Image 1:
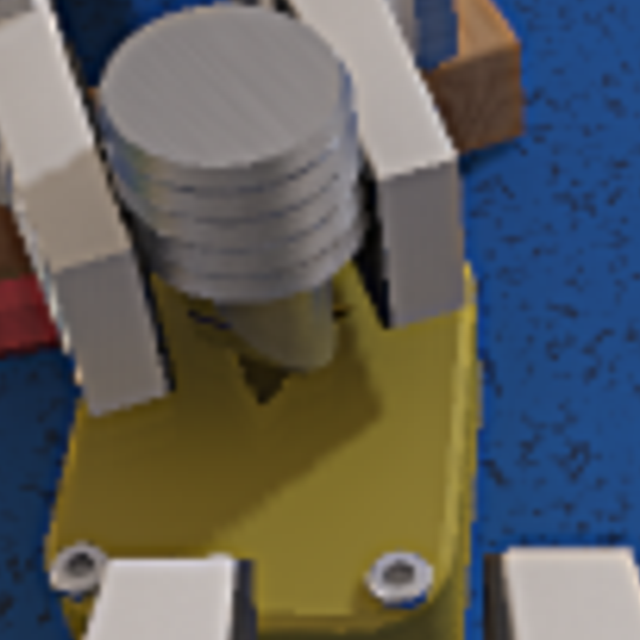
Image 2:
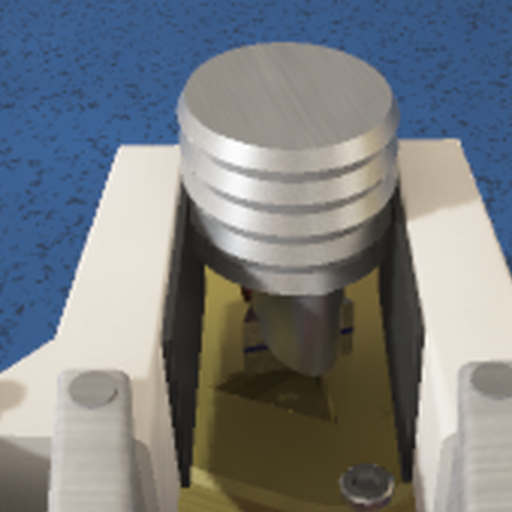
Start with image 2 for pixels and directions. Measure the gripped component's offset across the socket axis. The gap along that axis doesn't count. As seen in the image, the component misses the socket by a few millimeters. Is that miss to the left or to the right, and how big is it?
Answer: To the right, 0.8 mm

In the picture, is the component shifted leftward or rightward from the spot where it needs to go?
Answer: It's shifted rightward.

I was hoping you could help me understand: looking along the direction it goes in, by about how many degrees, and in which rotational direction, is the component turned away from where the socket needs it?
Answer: 38° counterclockwise

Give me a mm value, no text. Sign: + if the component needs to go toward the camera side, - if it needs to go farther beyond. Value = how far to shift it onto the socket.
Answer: 2.6

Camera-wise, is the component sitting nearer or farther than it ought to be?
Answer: farther

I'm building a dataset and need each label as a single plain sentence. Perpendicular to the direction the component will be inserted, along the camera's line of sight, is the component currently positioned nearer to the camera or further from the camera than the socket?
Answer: It is positioned further from the camera.
